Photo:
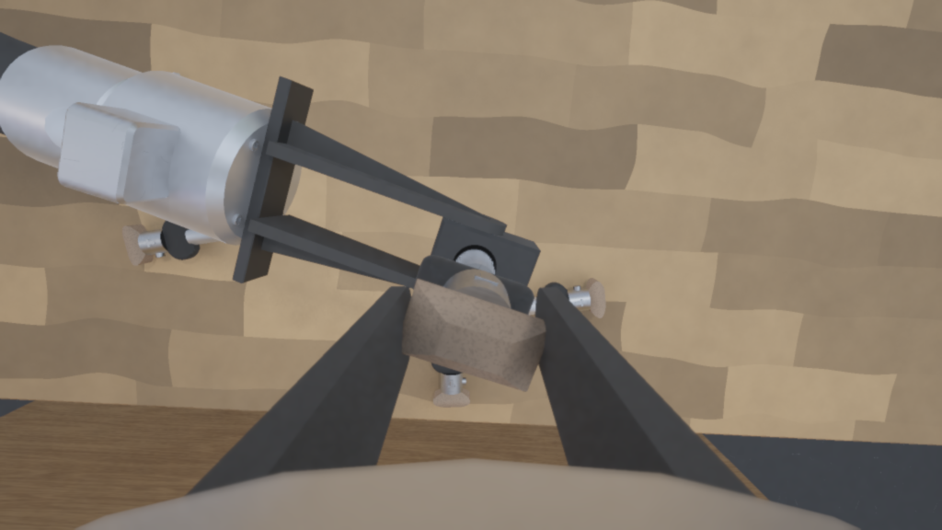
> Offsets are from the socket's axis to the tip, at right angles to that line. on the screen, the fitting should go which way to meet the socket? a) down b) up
b
